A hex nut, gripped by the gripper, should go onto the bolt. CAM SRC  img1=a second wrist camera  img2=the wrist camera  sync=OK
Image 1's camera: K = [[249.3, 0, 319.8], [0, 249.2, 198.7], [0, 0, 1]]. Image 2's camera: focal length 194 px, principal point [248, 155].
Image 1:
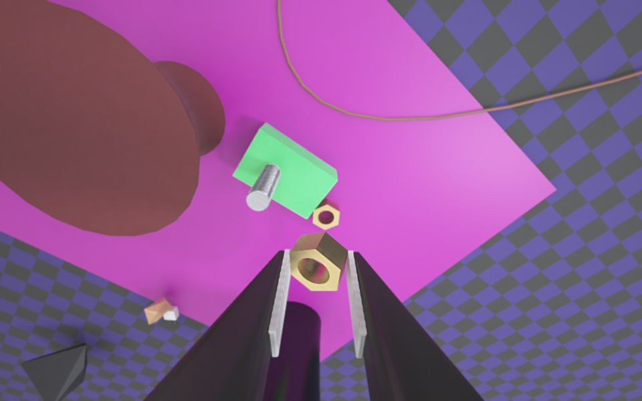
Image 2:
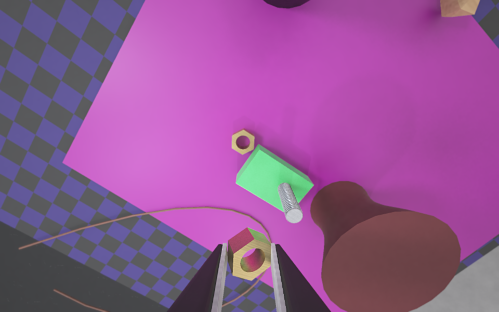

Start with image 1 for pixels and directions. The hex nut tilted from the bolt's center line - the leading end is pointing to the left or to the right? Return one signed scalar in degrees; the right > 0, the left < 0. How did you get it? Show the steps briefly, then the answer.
Leading end at [323, 252]
10 mm back along its center line: [313, 271]
If it were straight, that would be at [323, 270]
The difference has a component of 8.9 px to the left
At about 2.75 px/mm, that's 8.9 / 2.75 = 3.2 mm
Its tail end leans asin(3.2 / 10) = 19° that way, so its leading end points to the right
=> 19
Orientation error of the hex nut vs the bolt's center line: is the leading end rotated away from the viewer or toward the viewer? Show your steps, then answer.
Leading end at [323, 252]
10 mm back along its center line: [313, 271]
If it were straight, that would be at [323, 270]
The difference has a component of 3.4 px away from the viewer
At about 2.15 px/mm, that's 3.4 / 2.15 = 1.6 mm
Its tail end leans asin(1.6 / 10) = 9° that way, so its leading end points toward the viewer
=> Toward
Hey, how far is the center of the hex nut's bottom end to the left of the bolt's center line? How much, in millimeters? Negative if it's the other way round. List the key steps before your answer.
Leading end at [323, 252], bolt at [257, 201]
Gap along the axis ≈ 32.6 mm
Pushed straight on, it lands at [322, 211]
Its miss has a component of 65.9 px to the right
Scale that way ≈ 1.99 px/mm
Offset = 65.9 / 1.99 = 33.1 mm
=> -33.1
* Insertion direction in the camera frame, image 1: [0.01, -0.46, 0.89]
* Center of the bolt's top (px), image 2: [294, 216]
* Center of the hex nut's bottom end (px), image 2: [245, 246]
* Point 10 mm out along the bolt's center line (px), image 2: [298, 225]
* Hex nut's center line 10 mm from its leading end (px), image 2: [252, 260]
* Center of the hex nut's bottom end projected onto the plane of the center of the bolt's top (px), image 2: [246, 210]
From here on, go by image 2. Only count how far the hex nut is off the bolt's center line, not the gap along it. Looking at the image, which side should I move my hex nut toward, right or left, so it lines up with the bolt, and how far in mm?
Right, 31.3 mm
